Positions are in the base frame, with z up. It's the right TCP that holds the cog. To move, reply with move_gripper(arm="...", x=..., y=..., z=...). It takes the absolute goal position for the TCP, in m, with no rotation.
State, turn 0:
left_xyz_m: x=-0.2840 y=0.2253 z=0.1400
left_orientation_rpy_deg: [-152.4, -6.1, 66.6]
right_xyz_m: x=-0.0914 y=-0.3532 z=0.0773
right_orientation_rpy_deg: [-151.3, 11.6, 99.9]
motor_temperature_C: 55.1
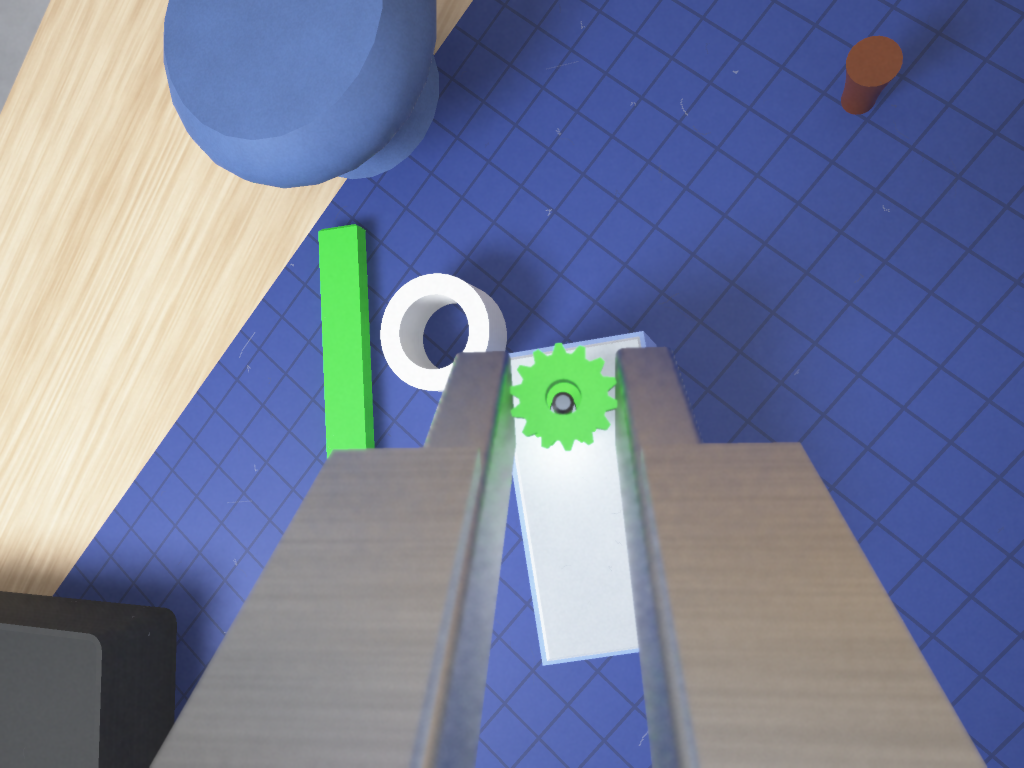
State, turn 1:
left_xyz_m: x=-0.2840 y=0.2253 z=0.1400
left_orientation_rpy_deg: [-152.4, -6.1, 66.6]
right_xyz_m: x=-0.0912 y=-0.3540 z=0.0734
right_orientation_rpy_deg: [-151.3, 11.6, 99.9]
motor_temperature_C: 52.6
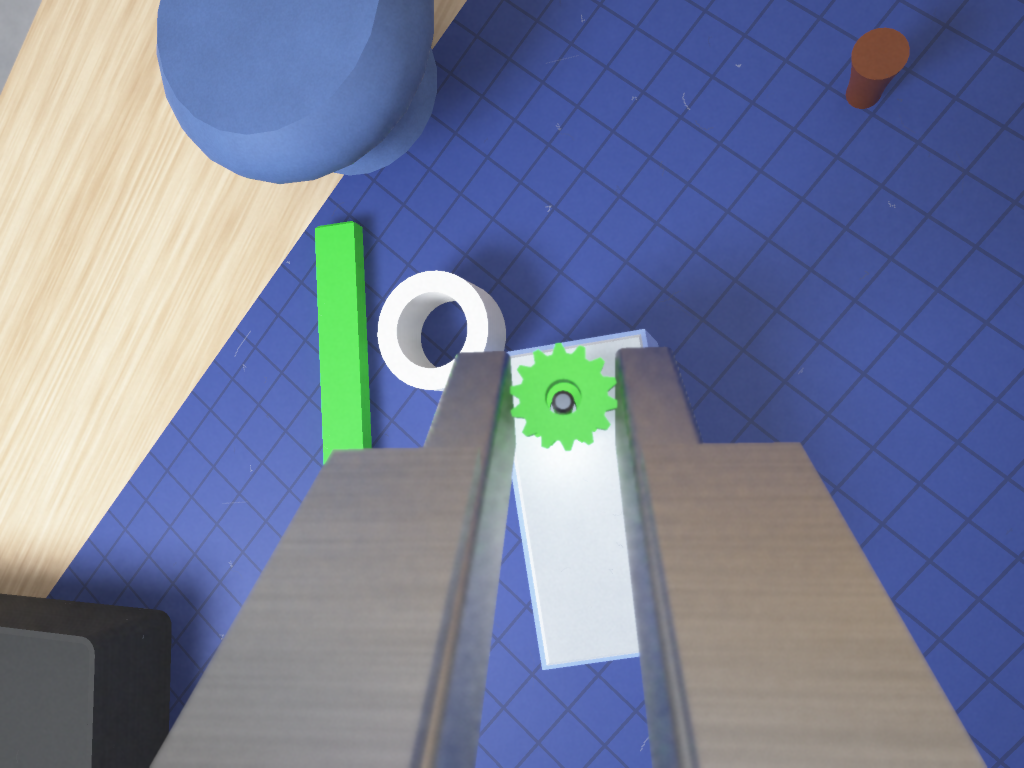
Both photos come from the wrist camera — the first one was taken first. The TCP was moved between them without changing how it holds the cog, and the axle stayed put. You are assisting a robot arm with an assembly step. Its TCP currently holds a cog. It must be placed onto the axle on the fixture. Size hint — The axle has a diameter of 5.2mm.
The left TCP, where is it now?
x=-0.2840 y=0.2253 z=0.1400

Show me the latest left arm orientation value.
[-152.4, -6.1, 66.6]

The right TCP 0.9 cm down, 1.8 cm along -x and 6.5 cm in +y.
move_gripper(arm="right", x=-0.1092, y=-0.2890, z=0.0644)
